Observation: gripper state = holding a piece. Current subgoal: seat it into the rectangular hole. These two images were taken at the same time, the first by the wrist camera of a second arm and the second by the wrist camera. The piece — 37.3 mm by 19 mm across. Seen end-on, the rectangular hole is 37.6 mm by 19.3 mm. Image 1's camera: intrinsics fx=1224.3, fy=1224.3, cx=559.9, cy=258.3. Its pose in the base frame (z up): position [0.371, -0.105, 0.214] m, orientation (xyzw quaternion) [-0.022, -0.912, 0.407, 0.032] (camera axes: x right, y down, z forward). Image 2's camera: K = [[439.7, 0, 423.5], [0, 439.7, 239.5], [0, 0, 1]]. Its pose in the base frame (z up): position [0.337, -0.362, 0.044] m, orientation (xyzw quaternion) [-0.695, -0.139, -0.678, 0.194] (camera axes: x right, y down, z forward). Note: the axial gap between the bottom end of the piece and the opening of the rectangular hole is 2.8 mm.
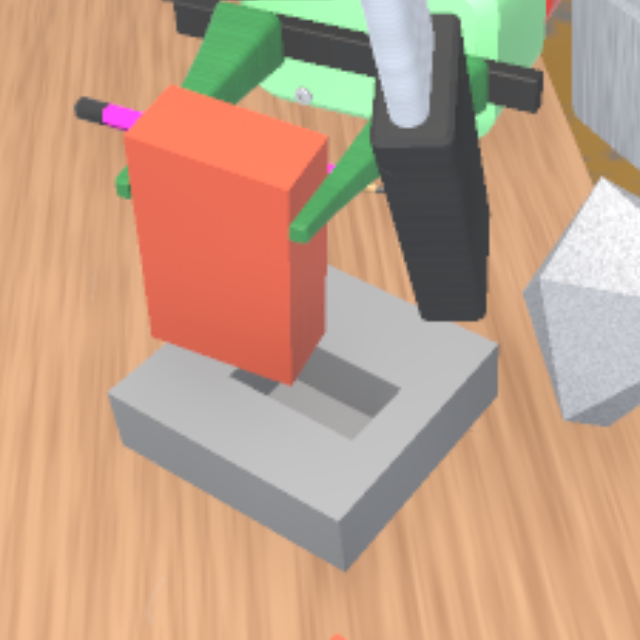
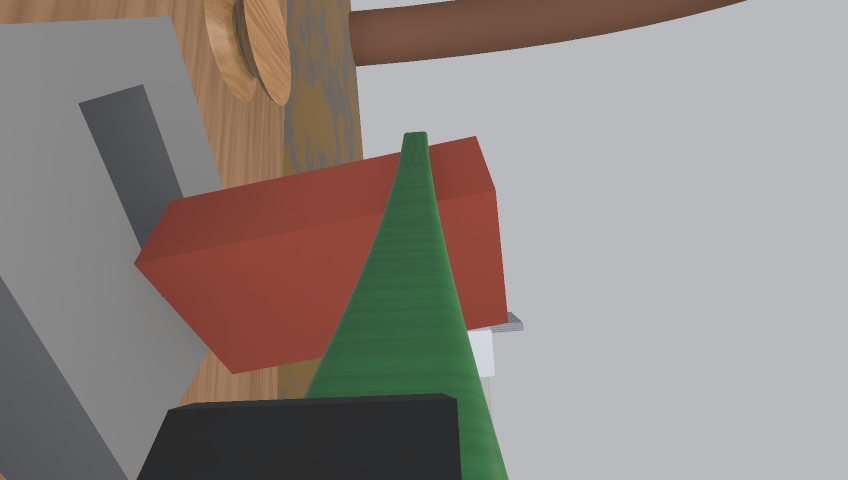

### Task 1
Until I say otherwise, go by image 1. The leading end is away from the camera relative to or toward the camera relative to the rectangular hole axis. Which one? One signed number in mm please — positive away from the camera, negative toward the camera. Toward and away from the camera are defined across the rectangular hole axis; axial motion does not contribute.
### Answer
18.0

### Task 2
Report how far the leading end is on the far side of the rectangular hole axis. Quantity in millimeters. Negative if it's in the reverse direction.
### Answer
18.0

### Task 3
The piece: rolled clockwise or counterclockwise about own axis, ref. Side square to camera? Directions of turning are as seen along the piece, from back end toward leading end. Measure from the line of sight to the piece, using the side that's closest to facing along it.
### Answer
clockwise

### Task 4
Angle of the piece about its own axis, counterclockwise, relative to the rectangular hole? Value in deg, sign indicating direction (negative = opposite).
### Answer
13

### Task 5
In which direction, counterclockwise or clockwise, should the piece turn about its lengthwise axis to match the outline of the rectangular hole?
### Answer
clockwise

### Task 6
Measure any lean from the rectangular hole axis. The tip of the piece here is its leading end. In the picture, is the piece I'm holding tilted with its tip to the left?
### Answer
Yes

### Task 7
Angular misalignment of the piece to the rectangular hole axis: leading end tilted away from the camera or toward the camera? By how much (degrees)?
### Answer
6° away

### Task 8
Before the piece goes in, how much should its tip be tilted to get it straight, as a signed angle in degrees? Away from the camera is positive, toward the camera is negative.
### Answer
-6°

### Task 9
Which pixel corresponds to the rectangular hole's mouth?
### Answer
[315, 382]

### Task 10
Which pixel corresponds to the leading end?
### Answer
[239, 334]

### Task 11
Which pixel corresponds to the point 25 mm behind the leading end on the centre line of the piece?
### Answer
[235, 265]

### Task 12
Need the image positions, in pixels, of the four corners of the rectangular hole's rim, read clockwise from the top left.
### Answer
[229, 375], [281, 328], [401, 388], [352, 440]

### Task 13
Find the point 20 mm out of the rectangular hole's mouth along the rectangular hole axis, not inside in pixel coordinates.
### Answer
[307, 323]

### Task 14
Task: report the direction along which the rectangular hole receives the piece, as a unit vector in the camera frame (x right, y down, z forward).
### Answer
[-0.04, 0.74, 0.67]

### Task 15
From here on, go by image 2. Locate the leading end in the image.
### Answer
[203, 292]

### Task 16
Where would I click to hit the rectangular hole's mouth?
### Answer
[152, 191]

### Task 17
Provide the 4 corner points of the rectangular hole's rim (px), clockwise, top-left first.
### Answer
[78, 103], [142, 84], [202, 249], [162, 297]

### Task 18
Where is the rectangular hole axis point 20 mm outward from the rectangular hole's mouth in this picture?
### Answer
[253, 183]

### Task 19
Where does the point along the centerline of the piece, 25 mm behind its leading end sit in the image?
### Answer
[311, 270]

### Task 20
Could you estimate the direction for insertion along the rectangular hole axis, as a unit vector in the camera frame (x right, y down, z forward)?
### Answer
[-1.00, 0.08, 0.00]

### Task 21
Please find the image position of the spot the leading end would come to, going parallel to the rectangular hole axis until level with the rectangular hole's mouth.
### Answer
[190, 293]

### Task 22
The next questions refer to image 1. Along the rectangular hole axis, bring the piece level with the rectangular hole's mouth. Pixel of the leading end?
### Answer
[241, 342]

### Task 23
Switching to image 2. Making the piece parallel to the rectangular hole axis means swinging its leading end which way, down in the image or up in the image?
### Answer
up

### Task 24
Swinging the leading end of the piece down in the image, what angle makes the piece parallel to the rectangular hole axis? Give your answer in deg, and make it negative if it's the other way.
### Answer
-7
